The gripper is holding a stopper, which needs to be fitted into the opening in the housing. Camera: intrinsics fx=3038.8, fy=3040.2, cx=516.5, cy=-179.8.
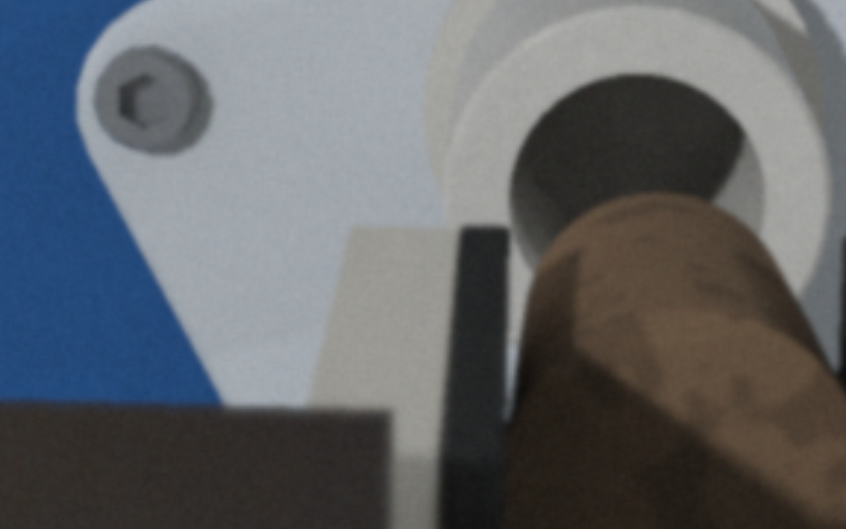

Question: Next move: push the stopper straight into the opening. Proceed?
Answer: Yes. It's lined up and straight, so push it straight in.
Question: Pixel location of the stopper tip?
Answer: (658, 325)
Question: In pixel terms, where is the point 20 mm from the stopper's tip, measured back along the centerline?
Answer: (679, 454)
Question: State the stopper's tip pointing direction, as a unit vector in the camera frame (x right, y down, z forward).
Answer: [0.00, -0.09, 1.00]
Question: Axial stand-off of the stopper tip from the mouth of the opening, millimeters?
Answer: Can't tell exactly from nearly end-on: probably 23 to 41 mm. A side view would settle it.
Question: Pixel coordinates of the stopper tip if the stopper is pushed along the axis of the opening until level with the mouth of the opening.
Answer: (637, 195)
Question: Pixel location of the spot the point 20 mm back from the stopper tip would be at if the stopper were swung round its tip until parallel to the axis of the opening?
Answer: (678, 454)
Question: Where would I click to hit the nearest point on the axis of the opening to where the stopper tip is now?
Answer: (657, 331)
